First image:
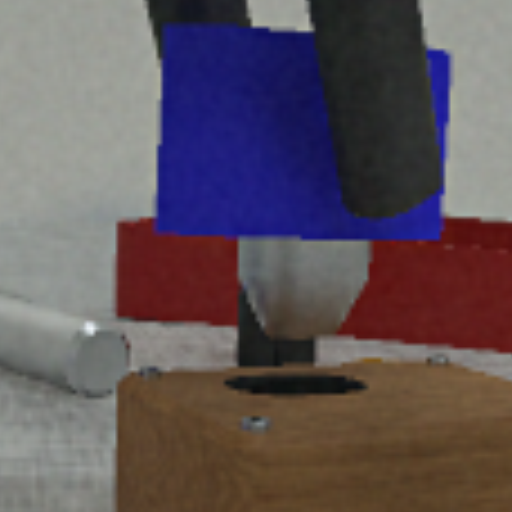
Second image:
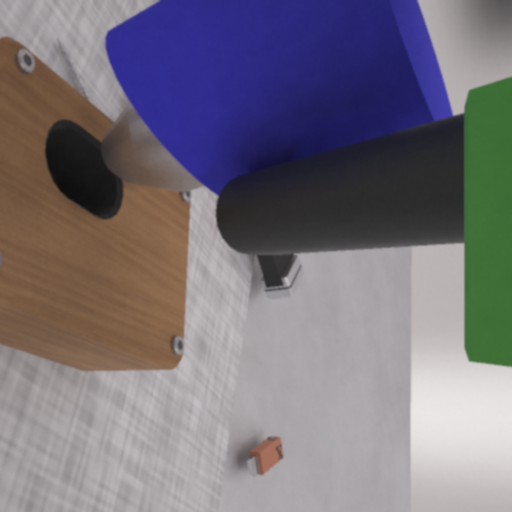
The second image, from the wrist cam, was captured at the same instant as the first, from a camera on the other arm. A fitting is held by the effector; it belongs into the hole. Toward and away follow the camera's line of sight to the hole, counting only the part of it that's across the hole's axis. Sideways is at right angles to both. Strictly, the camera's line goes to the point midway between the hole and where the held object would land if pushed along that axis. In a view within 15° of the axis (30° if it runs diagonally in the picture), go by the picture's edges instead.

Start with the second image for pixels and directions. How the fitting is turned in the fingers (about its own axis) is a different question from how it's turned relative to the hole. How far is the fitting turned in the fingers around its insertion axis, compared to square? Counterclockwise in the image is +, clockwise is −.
-19°
